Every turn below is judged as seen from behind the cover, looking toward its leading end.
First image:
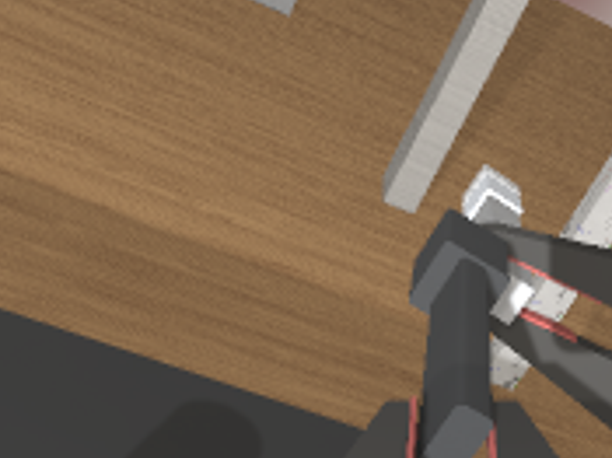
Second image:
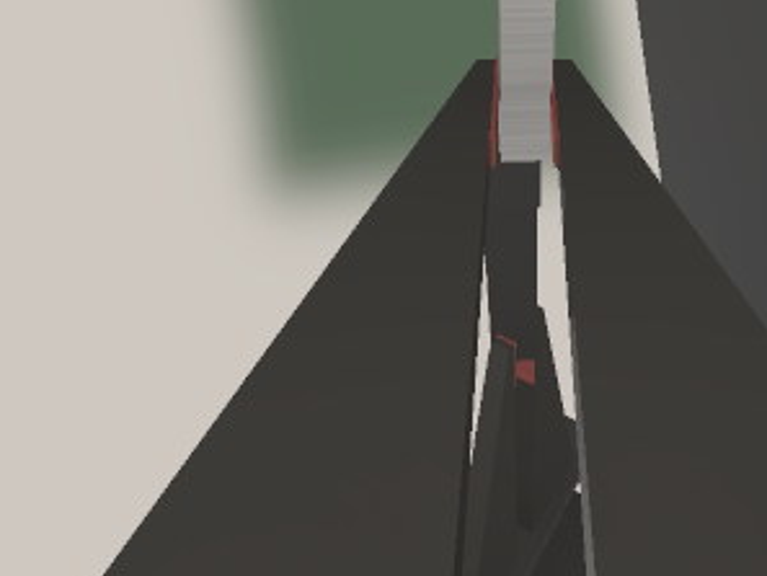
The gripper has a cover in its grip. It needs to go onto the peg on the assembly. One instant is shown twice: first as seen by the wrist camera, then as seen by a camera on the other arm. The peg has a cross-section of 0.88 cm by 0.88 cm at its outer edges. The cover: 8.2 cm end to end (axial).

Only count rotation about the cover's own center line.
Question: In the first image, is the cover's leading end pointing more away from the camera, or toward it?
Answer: Away
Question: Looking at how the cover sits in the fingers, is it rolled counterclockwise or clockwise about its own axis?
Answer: Clockwise
